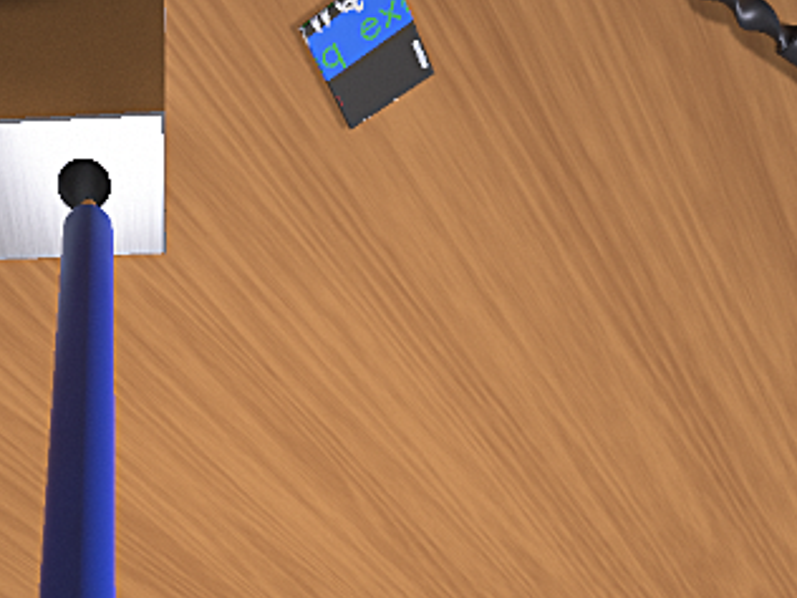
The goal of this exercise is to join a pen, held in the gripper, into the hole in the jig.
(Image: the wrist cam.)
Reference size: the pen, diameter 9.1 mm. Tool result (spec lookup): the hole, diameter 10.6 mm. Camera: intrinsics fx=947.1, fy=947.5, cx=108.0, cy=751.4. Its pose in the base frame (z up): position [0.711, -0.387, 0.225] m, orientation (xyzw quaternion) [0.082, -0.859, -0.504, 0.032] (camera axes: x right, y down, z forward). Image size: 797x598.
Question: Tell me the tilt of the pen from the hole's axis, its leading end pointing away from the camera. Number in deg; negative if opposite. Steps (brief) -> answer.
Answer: Leading end at (88, 199)
50 mm back along its center line: (84, 336)
If it were straight, that would be at (77, 377)
The difference has a component of 39.3 px nearer to the camera
At about 5.28 px/mm, that's 39.3 / 5.28 = 7.4 mm
Its back end leans asin(7.4 / 50) = 9° that way, so its leading end points further from the camera
So: 9
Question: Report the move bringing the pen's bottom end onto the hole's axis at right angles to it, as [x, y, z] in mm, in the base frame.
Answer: [1.1, 0.1, 0.0]
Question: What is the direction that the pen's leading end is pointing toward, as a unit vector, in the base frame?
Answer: [0.00, 0.15, -0.99]
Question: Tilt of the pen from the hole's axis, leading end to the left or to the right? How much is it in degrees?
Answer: Left, 1°
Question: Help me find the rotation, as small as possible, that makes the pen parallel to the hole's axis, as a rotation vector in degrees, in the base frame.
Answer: [-9, 0, 0]
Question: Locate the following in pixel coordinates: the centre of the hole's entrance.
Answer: (84, 185)
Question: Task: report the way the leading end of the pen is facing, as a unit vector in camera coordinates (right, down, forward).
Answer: [0.00, -0.79, 0.61]
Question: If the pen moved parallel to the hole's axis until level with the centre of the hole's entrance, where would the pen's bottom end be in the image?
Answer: (89, 186)
